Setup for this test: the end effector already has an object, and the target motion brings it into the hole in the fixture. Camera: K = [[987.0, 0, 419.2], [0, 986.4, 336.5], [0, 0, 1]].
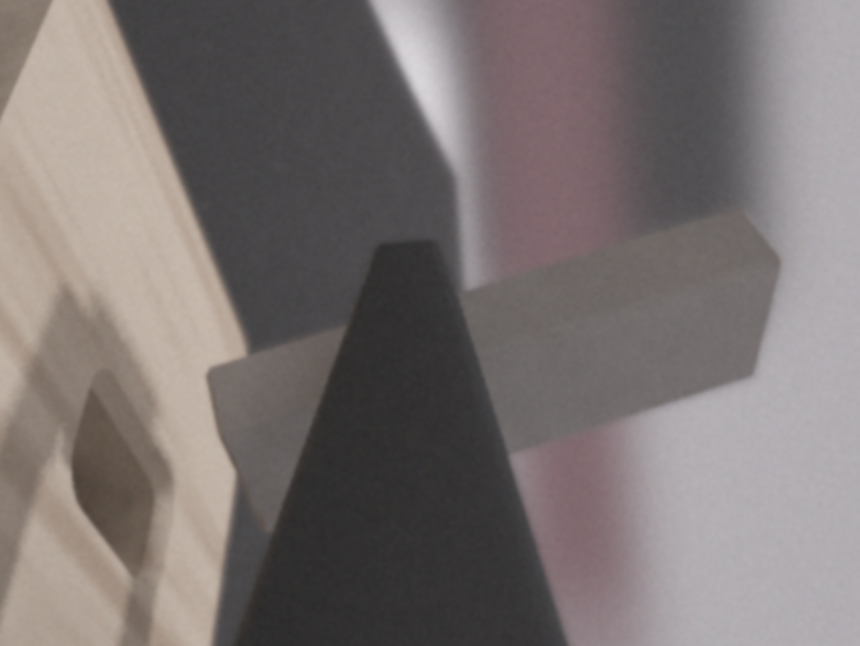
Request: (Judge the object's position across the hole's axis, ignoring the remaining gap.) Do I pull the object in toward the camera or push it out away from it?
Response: Push it out away from the camera, 4.4 mm.
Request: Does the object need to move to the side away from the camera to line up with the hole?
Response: Yes
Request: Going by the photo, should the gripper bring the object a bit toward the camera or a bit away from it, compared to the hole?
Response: A bit away from the camera, 4.4 mm.
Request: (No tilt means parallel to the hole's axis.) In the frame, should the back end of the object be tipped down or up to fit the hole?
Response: down
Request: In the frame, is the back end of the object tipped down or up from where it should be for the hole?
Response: up
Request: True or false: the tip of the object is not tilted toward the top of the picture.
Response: True
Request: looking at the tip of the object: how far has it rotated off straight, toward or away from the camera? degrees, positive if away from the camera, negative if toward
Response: -10°
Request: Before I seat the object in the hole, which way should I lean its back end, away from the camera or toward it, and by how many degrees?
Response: Toward the camera, by 10 degrees.
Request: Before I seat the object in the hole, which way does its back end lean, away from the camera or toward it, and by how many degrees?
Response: Away from the camera, by 10 degrees.
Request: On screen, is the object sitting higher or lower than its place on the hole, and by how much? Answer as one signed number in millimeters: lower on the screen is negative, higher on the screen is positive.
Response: +2.7 mm
